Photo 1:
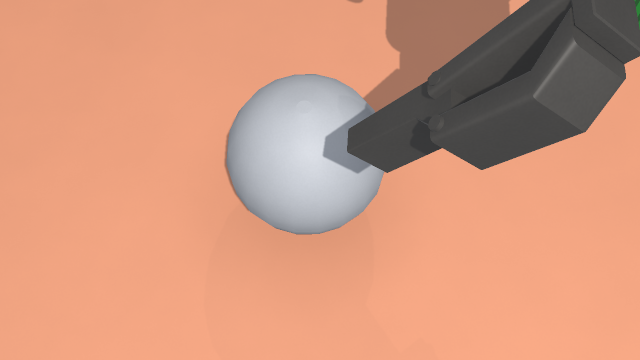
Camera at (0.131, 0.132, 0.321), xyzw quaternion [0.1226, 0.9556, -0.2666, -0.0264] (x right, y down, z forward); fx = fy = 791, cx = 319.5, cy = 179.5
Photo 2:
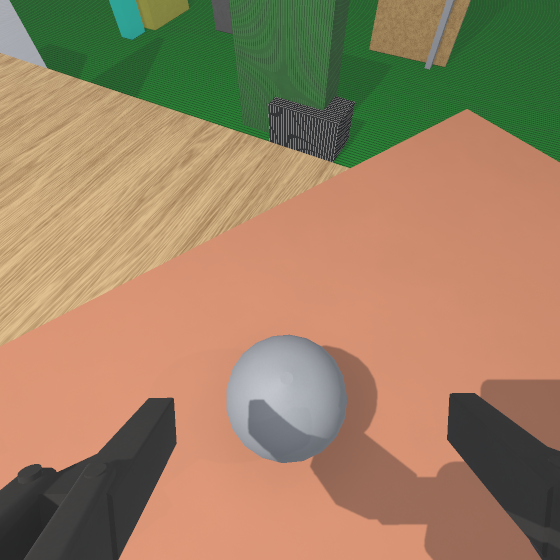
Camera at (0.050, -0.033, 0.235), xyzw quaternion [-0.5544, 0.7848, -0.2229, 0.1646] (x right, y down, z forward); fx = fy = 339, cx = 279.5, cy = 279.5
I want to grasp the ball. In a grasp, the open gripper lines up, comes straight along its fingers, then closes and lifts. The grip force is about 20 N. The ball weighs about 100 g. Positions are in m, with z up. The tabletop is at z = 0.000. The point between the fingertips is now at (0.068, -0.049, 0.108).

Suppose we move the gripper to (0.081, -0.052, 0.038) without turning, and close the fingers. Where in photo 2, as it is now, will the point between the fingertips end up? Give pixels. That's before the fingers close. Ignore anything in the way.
(298, 415)

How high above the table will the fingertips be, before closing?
0.038 m

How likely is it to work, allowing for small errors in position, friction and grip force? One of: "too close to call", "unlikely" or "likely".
too close to call

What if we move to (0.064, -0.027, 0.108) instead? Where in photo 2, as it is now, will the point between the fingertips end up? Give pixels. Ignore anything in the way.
(254, 455)

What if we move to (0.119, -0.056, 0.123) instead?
(281, 274)

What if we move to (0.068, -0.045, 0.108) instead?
(298, 424)

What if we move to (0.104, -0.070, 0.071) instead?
(316, 347)

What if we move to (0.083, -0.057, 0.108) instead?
(315, 371)

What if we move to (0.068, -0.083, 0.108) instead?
(395, 387)

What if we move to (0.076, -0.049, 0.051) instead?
(297, 422)

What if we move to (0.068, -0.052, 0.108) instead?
(317, 417)
